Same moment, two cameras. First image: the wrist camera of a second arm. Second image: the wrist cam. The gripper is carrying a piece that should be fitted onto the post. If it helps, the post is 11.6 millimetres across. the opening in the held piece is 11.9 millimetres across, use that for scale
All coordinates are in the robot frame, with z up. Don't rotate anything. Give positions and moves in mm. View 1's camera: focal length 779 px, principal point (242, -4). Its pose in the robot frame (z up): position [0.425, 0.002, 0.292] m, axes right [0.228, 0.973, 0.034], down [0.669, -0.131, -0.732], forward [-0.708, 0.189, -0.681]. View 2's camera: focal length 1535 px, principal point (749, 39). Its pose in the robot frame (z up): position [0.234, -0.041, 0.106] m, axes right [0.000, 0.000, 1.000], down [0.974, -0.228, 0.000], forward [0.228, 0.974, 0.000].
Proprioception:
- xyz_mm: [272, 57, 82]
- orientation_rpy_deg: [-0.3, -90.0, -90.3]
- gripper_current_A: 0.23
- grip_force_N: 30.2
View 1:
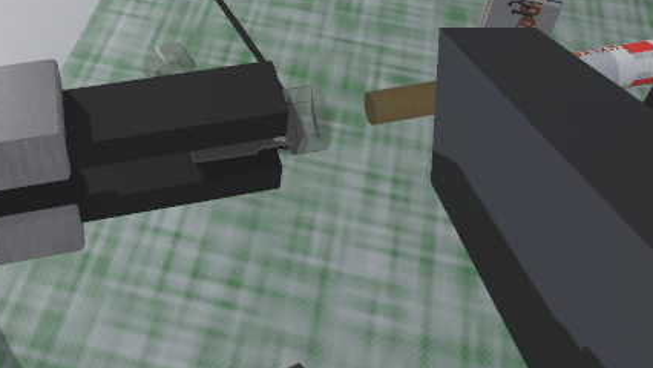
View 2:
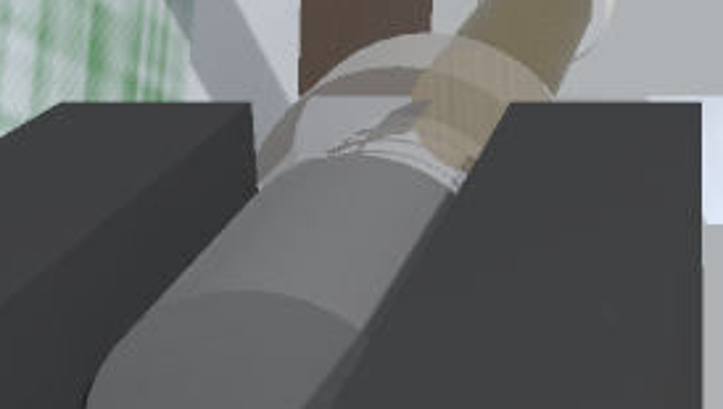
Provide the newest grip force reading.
30.2 N
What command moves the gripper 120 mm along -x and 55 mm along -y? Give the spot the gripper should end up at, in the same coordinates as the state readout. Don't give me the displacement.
[152, 2, 82]
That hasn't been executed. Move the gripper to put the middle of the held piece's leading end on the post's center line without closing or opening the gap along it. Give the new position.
[272, 57, 82]
